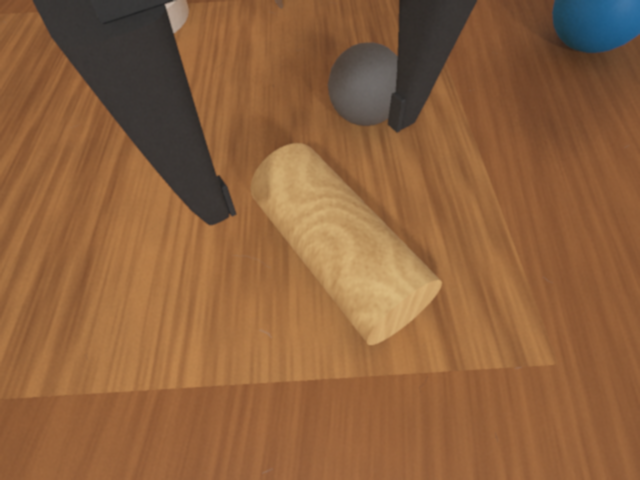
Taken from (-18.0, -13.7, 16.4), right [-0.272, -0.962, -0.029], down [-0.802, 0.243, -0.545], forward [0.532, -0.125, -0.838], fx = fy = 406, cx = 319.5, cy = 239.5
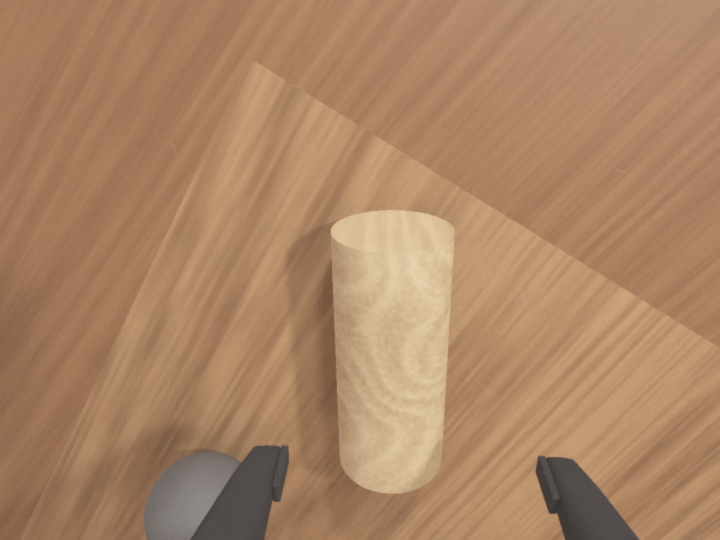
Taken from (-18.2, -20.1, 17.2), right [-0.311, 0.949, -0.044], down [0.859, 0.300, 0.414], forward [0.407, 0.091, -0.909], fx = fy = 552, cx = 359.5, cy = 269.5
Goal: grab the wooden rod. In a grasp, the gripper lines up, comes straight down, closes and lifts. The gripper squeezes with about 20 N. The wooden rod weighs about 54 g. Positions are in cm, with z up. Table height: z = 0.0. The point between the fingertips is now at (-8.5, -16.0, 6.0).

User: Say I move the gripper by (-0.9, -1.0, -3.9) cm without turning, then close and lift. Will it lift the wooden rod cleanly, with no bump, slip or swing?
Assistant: Yes

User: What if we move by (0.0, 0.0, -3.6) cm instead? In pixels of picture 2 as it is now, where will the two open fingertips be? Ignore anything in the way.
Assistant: (307, 372) and (508, 379)

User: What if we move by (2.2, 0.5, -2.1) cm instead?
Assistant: (297, 458) and (503, 467)

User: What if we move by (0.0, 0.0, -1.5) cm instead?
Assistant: (297, 414) and (523, 423)

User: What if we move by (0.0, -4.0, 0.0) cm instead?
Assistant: (139, 410) and (390, 420)
